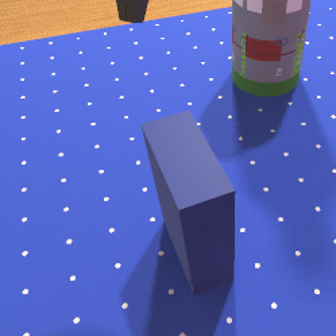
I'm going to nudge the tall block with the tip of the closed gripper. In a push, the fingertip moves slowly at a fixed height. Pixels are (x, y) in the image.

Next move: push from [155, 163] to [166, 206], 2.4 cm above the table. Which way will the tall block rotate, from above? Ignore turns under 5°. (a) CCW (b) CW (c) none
a
